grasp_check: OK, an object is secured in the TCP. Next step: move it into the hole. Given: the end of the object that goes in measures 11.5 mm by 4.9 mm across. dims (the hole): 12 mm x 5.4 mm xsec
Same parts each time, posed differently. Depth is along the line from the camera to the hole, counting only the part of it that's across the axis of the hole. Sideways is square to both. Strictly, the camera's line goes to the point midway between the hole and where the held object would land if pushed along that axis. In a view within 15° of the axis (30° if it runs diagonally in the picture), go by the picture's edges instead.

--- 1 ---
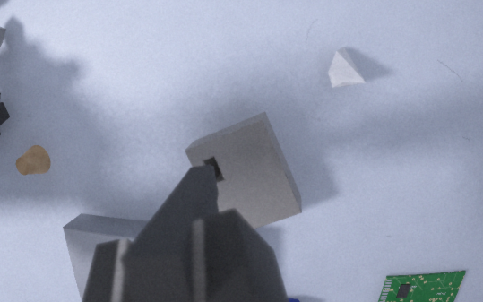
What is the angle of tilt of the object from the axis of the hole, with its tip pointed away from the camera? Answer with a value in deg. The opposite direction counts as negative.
7
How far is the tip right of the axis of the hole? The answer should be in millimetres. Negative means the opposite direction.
0.7
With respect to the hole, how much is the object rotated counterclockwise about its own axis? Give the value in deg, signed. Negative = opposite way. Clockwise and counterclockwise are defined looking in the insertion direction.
-14
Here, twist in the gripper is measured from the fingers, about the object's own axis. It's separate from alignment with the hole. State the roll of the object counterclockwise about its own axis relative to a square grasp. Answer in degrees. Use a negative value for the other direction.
-14
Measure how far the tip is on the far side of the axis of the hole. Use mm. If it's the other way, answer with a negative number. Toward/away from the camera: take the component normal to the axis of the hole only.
-6.3
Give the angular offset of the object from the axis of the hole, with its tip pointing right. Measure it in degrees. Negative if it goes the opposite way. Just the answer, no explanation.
-6
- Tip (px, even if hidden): [209, 180]

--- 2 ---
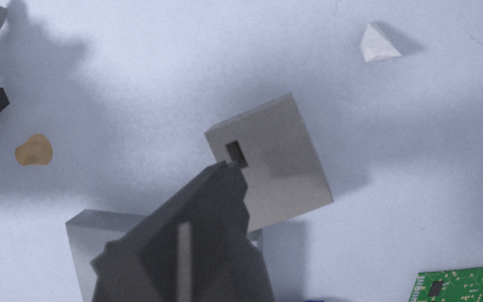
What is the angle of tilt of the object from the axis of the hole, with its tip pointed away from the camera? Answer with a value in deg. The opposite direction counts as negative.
0
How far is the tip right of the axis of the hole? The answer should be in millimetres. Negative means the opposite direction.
3.6
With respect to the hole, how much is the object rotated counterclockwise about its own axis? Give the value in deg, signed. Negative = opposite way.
0
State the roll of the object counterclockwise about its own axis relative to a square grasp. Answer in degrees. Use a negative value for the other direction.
0
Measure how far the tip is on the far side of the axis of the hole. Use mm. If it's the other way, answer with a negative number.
2.9
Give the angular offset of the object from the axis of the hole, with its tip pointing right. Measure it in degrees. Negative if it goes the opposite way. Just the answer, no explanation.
0
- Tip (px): [236, 175]
